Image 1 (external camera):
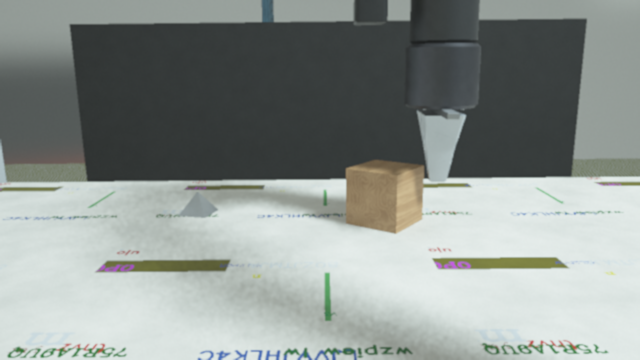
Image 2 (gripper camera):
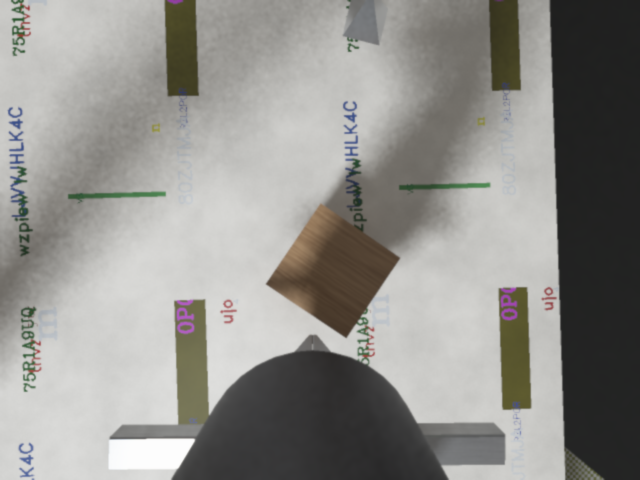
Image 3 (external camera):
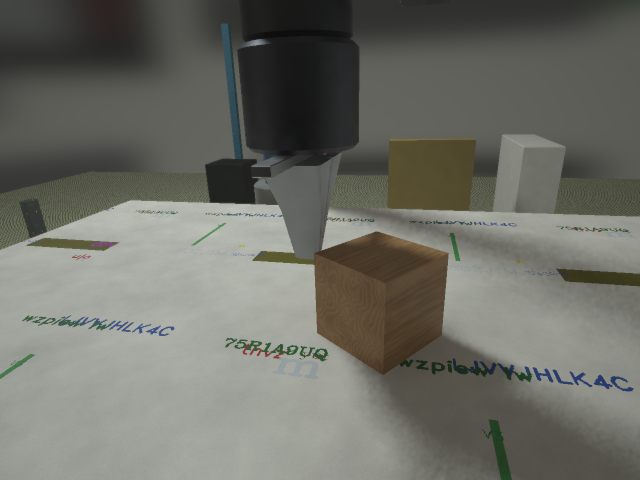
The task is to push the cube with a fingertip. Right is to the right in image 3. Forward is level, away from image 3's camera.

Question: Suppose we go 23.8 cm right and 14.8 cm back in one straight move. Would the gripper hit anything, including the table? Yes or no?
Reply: Yes
